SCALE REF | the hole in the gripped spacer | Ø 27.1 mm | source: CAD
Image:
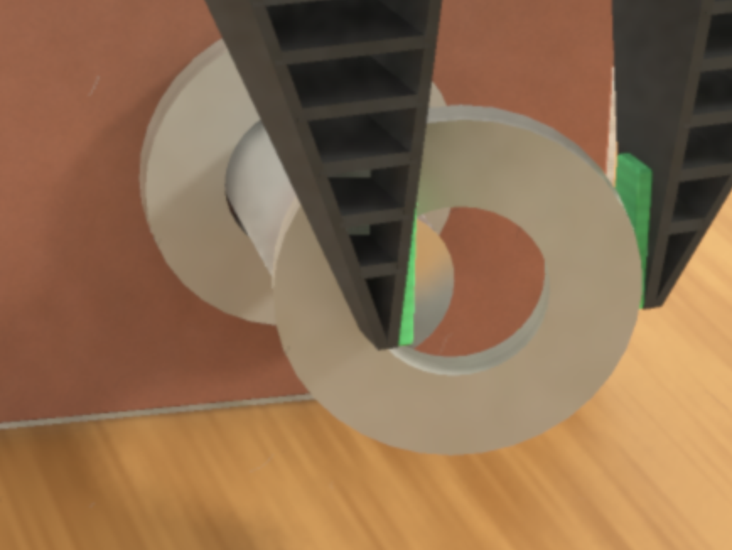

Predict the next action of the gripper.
Tilt the gripped spacer's rear end 12° right, pivoting on its leading end. Shift the gripped spacer 9.7 mm left and 5.3 mm toward the bottom of the picture. Then push it straight on.

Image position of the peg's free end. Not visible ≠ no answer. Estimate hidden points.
(373, 288)

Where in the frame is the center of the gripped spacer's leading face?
(453, 274)

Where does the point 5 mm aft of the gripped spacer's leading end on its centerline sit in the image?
(456, 288)

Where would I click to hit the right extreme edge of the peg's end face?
(453, 281)

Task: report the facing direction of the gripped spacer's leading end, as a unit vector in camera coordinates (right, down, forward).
[0.00, -0.40, 0.92]

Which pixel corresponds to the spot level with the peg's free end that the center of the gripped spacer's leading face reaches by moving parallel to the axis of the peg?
(437, 251)
